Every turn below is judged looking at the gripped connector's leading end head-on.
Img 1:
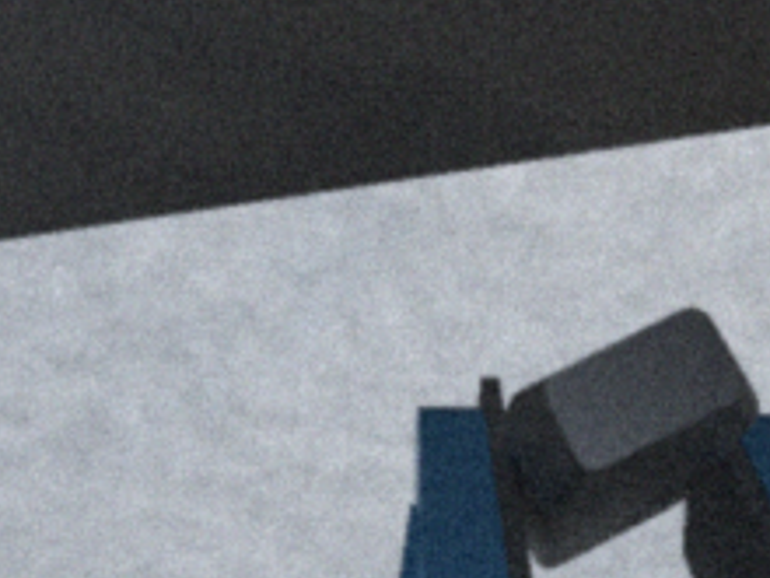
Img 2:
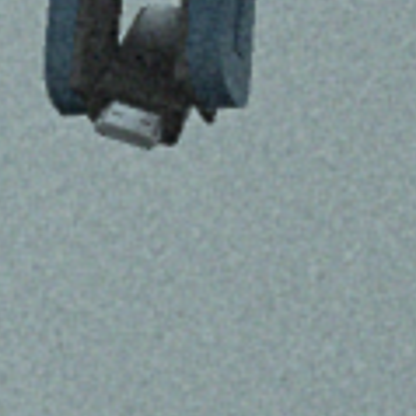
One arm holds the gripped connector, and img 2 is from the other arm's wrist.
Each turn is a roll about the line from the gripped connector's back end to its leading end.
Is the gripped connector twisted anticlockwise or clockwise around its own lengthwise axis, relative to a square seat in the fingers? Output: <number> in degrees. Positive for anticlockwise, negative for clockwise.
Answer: -26
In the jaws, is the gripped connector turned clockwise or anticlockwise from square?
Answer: Clockwise
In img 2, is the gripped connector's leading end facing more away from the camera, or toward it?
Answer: Toward
